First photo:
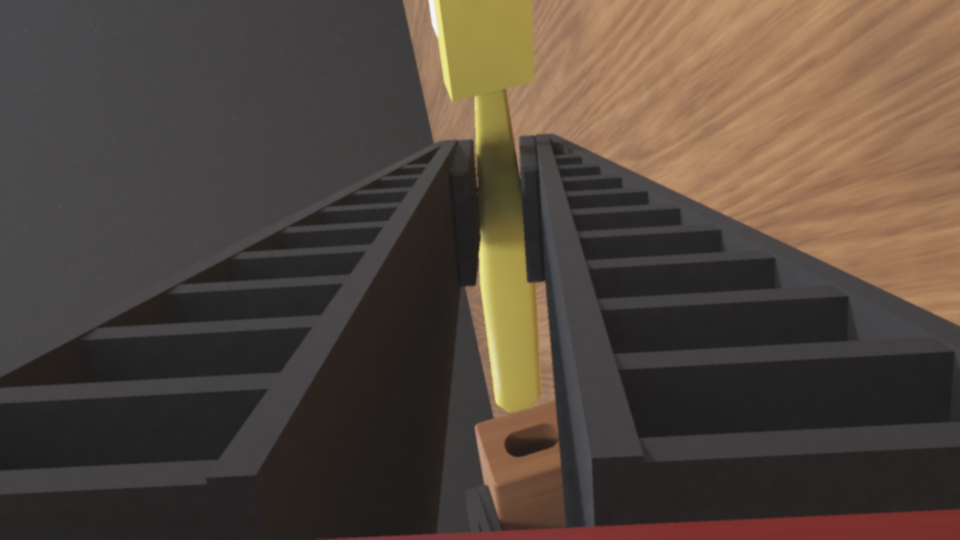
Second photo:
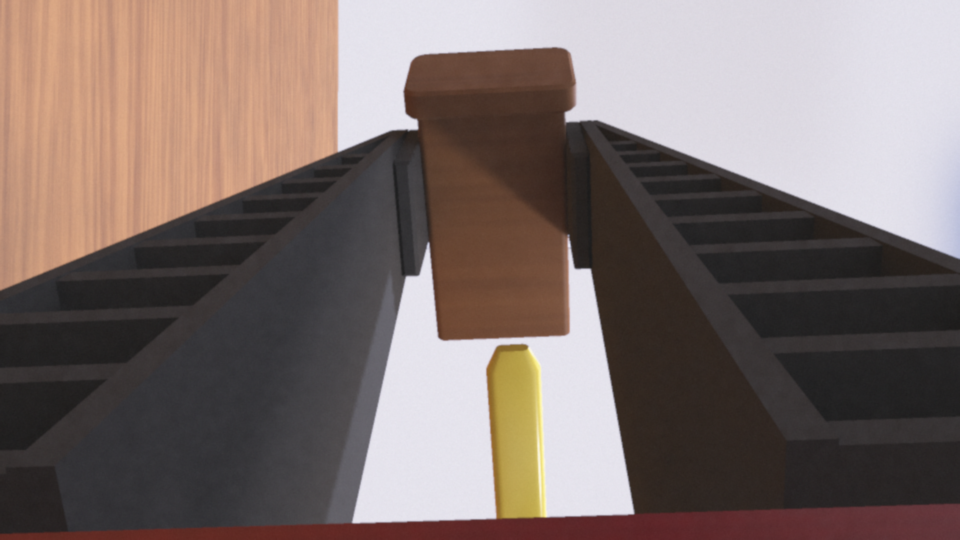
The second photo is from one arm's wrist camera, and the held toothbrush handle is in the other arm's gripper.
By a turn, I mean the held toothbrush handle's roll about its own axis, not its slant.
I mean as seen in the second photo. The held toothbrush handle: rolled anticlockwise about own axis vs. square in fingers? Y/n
no
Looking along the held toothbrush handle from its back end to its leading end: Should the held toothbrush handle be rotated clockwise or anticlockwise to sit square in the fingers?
clockwise
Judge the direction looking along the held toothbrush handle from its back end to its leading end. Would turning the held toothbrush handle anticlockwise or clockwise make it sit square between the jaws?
clockwise
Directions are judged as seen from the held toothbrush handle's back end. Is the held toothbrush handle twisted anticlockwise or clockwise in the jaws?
anticlockwise
